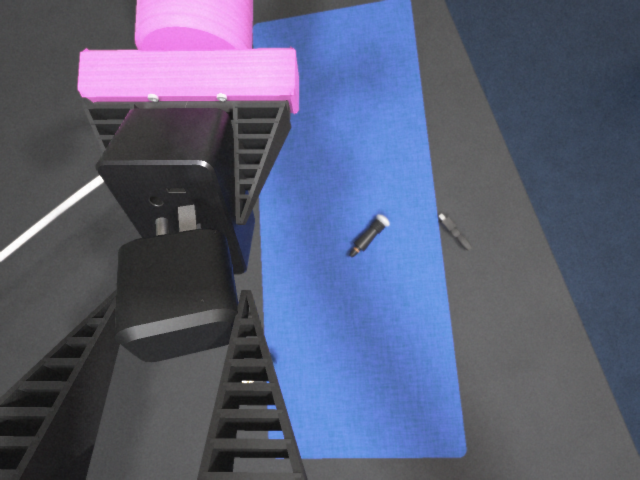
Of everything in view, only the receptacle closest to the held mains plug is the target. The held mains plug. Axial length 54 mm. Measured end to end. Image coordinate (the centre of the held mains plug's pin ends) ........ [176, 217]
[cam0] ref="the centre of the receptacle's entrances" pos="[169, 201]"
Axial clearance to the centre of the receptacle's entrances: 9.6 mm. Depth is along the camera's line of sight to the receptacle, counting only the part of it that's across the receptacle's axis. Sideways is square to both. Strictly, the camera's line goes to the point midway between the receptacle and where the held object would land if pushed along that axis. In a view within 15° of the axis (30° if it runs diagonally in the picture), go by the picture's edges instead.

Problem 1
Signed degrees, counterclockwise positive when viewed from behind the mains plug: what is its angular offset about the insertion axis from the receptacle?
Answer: -6
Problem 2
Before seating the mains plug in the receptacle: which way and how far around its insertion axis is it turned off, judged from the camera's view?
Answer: clockwise 6°
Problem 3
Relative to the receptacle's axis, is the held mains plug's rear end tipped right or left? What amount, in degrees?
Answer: Right, 17 deg
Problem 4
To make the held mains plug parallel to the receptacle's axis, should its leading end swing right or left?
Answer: Right
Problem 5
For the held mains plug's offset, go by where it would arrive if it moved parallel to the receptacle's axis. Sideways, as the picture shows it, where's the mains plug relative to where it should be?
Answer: Too far right
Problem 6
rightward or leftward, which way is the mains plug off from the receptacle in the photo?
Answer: rightward
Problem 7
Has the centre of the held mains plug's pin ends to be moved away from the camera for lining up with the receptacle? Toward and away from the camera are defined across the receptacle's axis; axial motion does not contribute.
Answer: Yes
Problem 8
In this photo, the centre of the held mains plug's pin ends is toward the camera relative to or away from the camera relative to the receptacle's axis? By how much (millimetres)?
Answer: Toward, 3 mm
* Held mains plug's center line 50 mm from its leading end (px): [184, 331]
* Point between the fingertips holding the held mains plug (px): [185, 293]
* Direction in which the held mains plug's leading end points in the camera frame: [-0.27, -0.81, 0.52]
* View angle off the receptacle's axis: 50 deg
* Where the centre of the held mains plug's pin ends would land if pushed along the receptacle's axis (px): [182, 201]
